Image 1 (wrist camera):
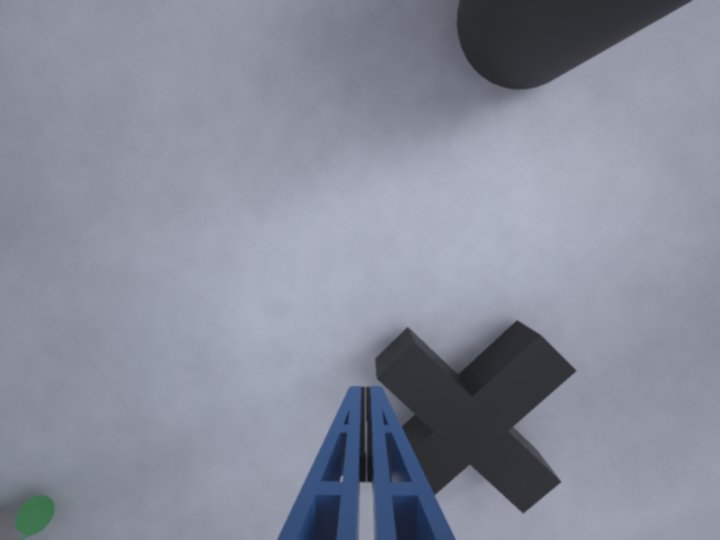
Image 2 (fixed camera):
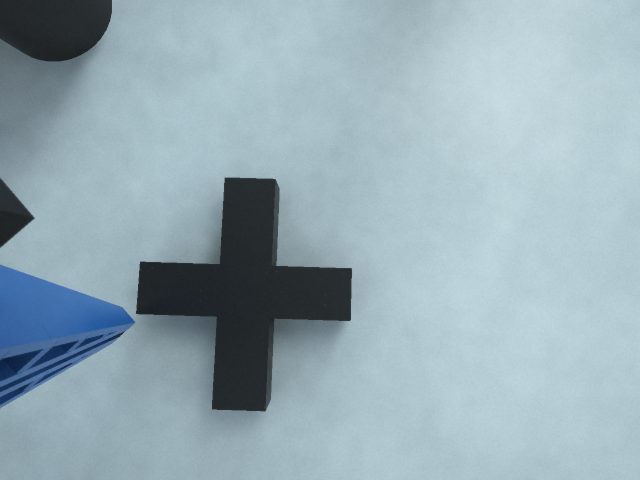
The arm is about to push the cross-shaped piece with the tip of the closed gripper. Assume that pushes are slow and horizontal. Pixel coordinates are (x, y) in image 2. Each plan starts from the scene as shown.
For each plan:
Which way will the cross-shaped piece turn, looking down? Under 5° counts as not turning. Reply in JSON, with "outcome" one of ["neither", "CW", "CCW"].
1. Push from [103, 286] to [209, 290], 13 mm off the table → {"outcome": "neither"}
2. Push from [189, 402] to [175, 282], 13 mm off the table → {"outcome": "CW"}
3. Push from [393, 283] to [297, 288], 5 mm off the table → {"outcome": "neither"}
